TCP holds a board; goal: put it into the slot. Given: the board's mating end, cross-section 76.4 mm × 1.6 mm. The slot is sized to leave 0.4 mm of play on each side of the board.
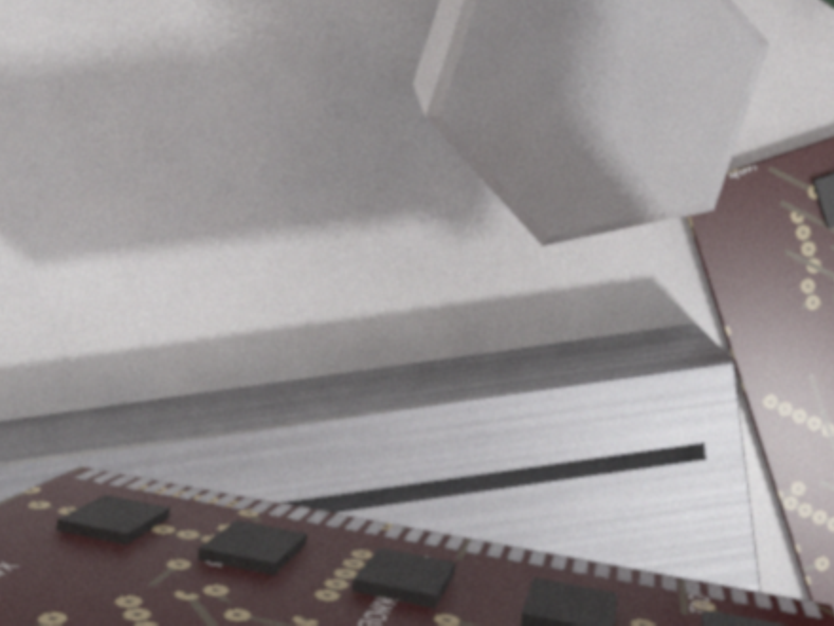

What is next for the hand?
Tilt the board's back end 15° right and 13° to the far side, pivoting on its leading end. Twist it 12° counterclockwise, as seen from its back end. Shift the board 1 mm left and 10 mm to the far side. Then slide it straight in.
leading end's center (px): [417, 536]
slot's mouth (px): [409, 493]
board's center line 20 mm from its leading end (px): [359, 614]
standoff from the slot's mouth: 27 mm
